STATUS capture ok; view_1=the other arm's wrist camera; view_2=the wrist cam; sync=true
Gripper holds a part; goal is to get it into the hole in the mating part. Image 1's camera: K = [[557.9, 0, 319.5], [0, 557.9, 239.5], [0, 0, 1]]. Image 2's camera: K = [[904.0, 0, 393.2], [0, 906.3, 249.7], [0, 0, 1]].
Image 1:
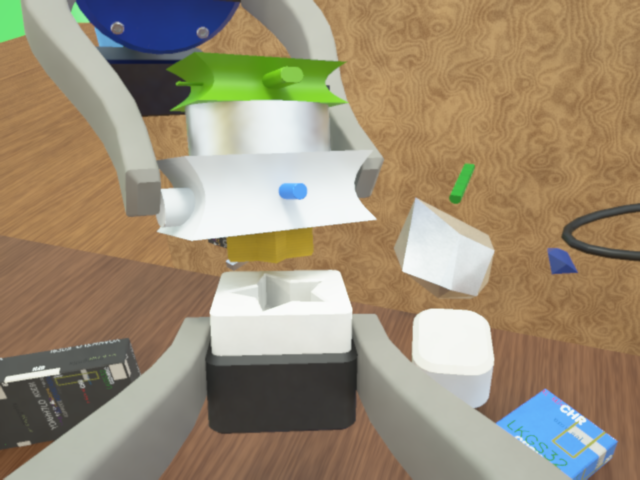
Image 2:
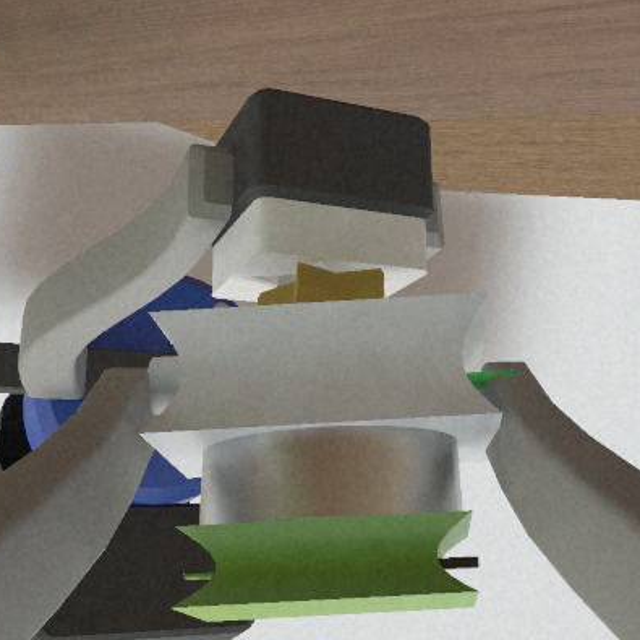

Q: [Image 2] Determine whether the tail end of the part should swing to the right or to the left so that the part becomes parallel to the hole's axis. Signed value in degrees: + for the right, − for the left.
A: 0
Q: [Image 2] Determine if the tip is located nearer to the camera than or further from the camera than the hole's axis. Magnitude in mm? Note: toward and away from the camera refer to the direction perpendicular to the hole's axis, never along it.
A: 13 mm nearer
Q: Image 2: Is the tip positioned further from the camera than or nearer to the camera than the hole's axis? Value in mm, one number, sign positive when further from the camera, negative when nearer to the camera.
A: -13
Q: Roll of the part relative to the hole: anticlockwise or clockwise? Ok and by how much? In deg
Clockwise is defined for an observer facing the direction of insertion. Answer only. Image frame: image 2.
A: 28 degrees anticlockwise
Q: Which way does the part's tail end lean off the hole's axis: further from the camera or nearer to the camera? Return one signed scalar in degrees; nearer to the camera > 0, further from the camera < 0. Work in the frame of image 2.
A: 9
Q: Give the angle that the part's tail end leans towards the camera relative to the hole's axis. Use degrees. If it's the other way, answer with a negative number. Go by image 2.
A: 9
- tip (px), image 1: (269,257)
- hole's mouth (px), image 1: (281,290)
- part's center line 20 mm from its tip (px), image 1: (264,176)
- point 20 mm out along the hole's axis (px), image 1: (280,205)
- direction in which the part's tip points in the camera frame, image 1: [0.05, 0.99, 0.13]
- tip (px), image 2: (328,288)
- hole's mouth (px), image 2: (316,284)
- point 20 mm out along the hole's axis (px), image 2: (316,402)
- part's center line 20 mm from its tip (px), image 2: (330,413)
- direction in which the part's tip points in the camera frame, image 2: [-0.05, -0.89, 0.45]
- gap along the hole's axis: 4 mm
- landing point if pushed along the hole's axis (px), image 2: (328,262)
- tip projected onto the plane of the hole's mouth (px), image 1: (269,273)
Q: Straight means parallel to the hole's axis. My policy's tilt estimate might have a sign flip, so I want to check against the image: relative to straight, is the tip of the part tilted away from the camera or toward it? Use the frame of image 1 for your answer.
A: The tip is tilted toward the camera.
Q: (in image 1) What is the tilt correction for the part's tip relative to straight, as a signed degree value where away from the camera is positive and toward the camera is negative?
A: +8°
